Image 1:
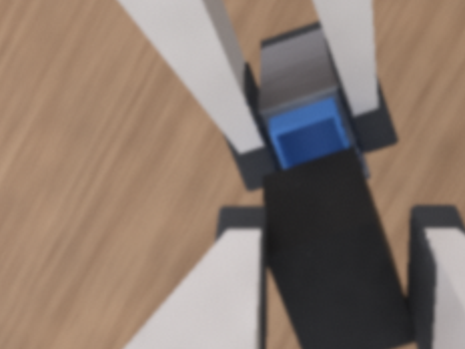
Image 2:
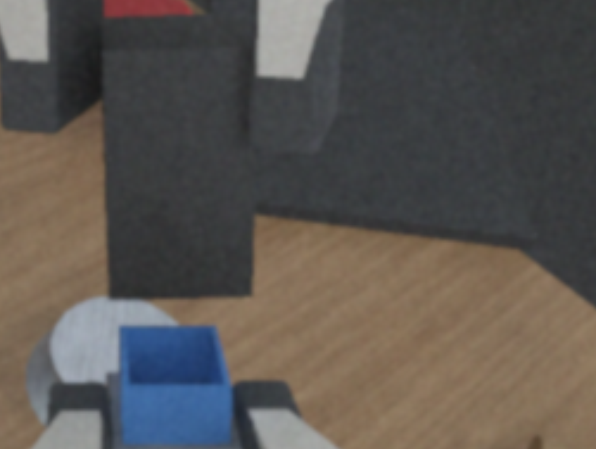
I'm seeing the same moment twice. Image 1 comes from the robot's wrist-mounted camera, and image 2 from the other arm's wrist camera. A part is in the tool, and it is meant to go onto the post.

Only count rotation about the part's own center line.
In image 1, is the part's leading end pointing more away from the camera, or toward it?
away

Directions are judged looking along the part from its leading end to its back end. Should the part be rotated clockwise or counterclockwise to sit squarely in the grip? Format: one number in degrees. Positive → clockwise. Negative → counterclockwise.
-19

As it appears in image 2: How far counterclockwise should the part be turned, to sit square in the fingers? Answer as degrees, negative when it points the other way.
-19

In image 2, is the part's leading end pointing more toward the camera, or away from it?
away

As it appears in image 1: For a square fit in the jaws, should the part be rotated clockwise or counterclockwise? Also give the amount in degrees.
19° clockwise

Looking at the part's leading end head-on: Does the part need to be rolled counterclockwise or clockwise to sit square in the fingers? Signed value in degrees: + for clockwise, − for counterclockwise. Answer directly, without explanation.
-19
